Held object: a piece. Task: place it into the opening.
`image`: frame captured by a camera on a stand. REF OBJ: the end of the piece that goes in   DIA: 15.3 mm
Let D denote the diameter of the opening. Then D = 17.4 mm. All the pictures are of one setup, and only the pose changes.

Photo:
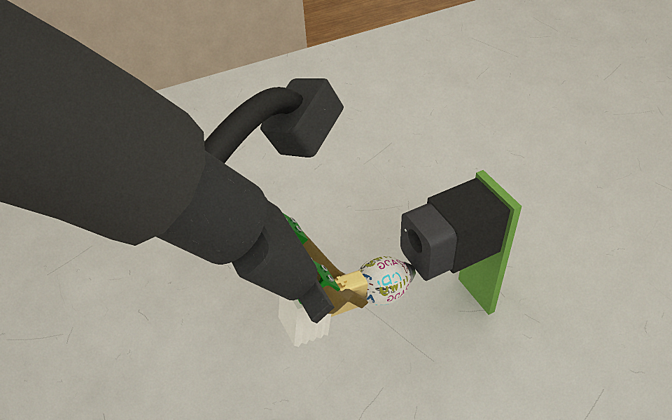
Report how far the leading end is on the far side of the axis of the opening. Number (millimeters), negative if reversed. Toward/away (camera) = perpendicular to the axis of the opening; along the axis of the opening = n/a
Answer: 24.9

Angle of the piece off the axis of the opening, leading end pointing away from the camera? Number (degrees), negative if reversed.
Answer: 9

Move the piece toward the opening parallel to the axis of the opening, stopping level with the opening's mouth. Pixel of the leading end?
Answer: (413, 269)

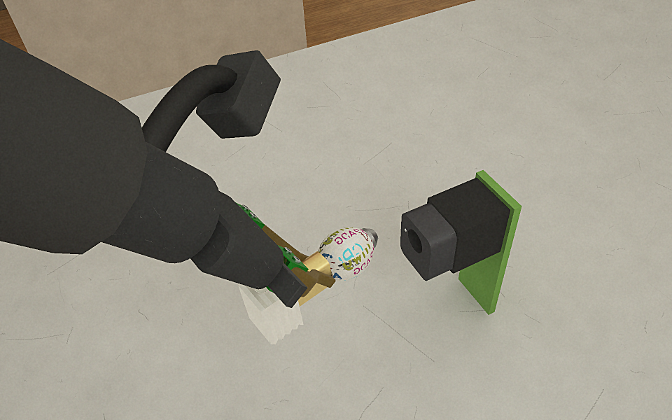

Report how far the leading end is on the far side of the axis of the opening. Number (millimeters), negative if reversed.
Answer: 8.8

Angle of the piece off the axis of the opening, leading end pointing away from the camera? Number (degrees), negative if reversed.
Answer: 5

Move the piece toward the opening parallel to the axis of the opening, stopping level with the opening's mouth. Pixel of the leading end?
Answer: (401, 222)

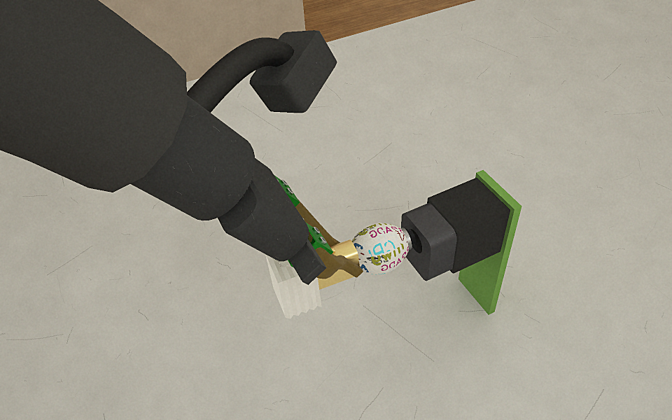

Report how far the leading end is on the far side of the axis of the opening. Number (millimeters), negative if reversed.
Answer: -2.1

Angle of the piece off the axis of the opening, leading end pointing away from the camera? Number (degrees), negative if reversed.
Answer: -4

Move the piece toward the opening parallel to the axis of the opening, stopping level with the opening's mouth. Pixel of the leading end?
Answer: (413, 235)

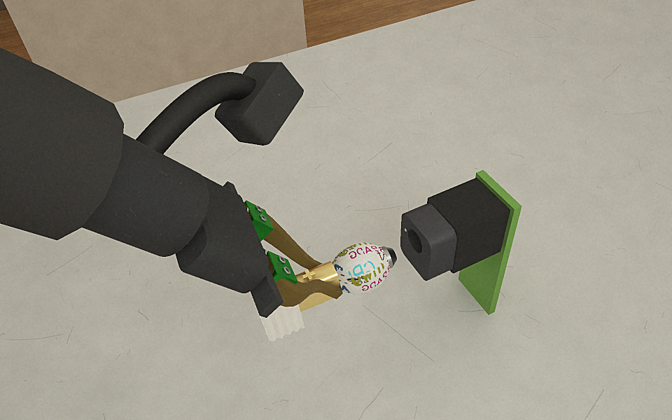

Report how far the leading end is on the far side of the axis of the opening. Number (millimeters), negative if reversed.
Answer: 3.7

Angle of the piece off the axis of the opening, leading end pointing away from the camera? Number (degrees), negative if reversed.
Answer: -5

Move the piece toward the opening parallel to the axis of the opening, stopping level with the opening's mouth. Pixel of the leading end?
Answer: (414, 245)

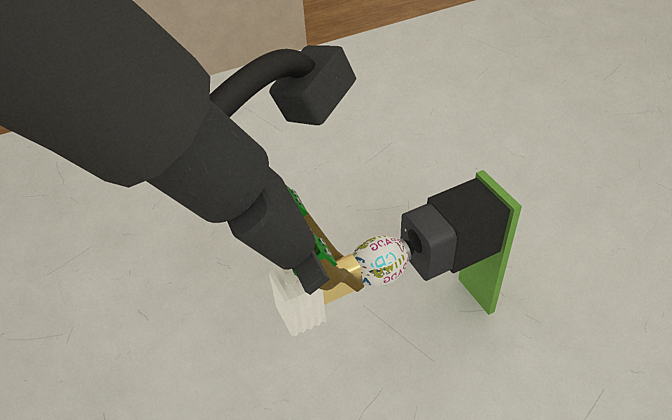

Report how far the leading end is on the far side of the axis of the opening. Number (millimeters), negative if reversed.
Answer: 5.3

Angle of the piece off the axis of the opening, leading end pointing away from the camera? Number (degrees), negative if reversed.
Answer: 0

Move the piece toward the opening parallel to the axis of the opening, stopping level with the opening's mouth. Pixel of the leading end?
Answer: (413, 245)
